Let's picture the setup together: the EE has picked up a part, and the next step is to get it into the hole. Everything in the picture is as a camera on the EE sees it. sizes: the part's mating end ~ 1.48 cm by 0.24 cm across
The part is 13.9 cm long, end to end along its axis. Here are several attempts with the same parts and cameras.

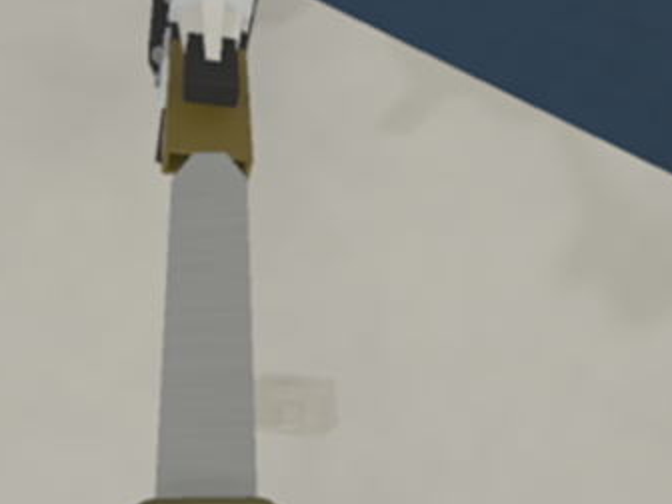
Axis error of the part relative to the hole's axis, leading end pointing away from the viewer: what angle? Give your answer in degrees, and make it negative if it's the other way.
-5.3
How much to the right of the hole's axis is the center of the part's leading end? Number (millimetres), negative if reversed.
0.6
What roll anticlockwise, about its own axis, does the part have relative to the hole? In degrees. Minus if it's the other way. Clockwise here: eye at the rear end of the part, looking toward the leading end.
9.7
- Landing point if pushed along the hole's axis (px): (209, 109)

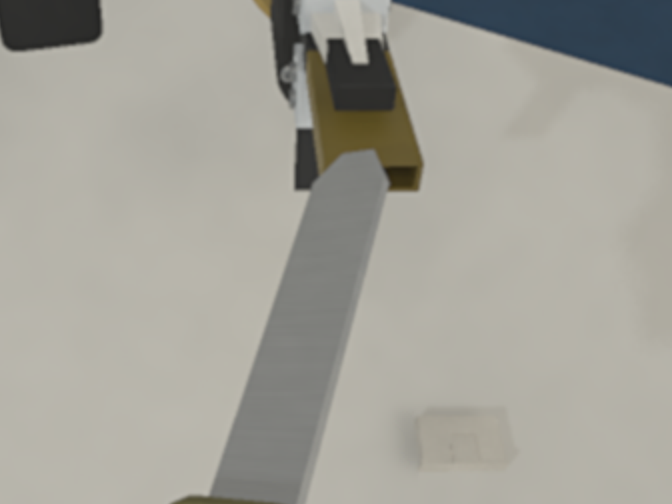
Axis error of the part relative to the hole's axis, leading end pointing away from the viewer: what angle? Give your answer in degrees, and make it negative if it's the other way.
-6.3
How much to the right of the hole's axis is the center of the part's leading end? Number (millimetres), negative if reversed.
-1.6
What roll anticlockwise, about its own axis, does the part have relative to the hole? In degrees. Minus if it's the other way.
26.7
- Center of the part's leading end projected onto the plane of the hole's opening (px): (357, 144)

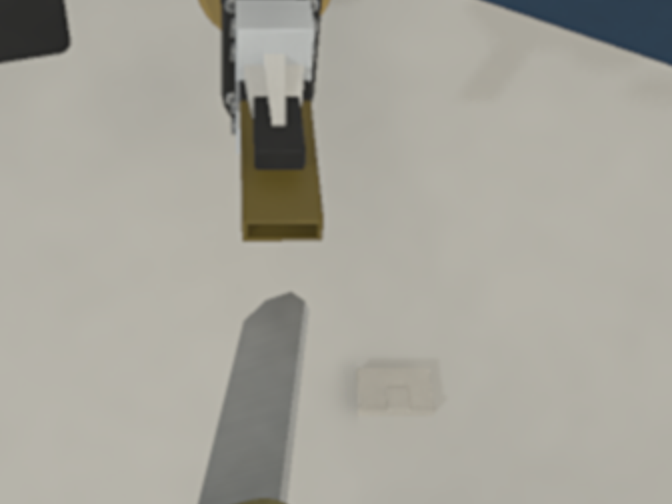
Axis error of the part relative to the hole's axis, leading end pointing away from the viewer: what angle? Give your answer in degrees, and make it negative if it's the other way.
24.3
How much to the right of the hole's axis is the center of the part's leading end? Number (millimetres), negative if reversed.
-1.7
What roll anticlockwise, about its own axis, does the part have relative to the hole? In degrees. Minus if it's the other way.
26.4
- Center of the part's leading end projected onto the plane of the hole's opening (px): (275, 225)

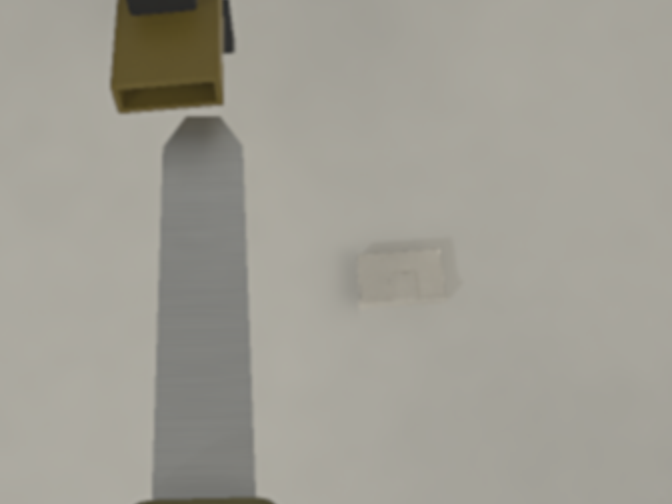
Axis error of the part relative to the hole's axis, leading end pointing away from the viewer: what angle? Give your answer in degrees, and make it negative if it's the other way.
0.0
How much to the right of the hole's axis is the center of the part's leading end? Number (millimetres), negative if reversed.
6.6
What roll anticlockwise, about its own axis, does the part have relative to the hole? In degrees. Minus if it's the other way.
-6.1
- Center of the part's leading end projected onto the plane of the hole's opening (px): (202, 117)

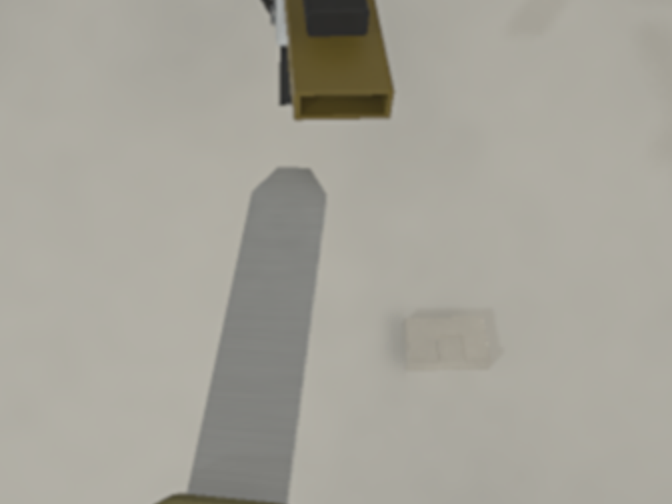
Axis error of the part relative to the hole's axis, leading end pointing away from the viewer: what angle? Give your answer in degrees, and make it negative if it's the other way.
2.5
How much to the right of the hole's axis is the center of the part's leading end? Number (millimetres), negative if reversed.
-11.4
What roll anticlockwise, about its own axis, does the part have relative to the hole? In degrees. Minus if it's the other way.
5.7
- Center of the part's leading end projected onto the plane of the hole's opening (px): (291, 134)

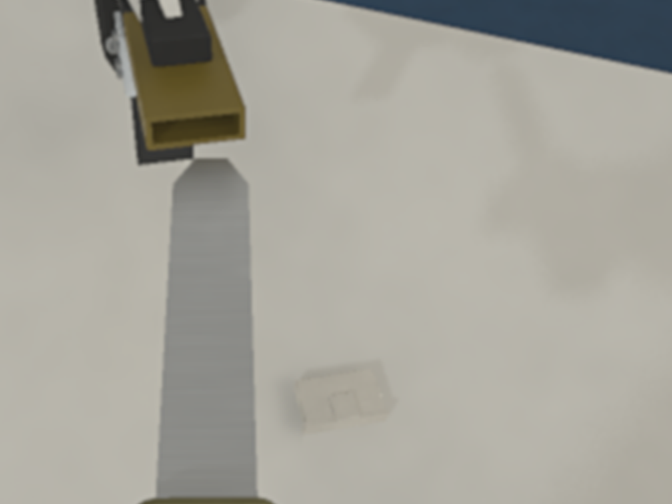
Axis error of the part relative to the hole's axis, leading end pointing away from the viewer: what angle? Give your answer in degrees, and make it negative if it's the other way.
-5.5
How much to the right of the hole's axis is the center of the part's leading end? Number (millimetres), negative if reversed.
1.1
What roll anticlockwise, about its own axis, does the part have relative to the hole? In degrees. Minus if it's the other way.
0.1
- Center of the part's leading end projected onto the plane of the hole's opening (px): (209, 152)

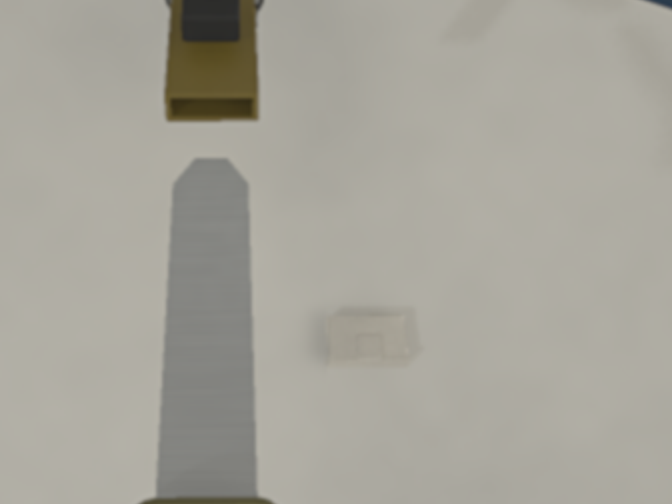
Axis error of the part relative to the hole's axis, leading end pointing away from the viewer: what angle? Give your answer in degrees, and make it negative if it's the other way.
0.0
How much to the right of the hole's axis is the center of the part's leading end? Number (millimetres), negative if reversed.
0.0
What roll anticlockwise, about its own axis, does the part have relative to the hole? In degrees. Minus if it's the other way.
0.0
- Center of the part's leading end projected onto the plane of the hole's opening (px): (211, 107)

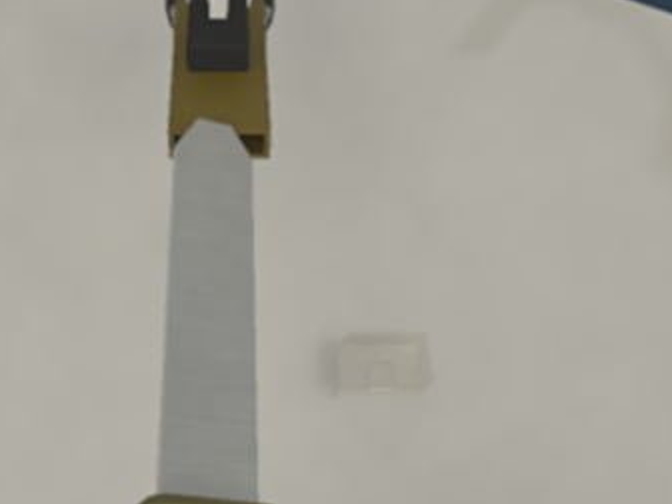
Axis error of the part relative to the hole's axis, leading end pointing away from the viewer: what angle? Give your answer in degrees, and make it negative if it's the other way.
-6.5
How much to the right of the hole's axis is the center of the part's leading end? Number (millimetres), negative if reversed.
-1.2
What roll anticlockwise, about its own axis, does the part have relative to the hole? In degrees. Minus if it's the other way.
-19.3
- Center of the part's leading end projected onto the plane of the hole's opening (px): (213, 123)
